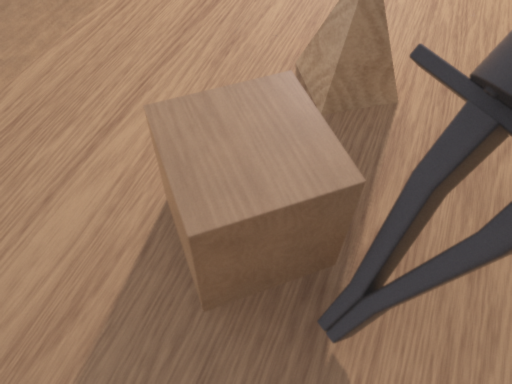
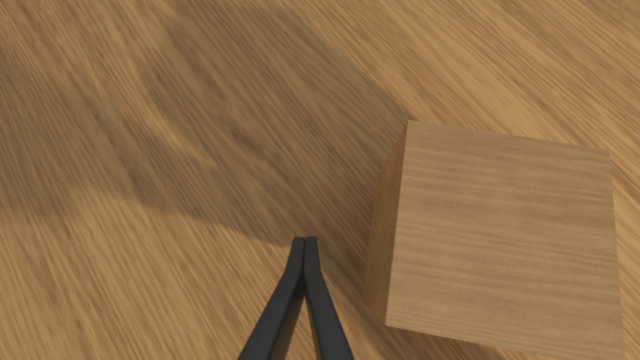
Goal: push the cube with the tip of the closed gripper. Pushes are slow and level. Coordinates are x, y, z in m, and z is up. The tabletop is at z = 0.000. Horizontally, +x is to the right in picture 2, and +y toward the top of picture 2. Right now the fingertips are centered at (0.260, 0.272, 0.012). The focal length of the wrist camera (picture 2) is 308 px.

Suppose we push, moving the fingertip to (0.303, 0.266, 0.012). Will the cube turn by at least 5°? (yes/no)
yes
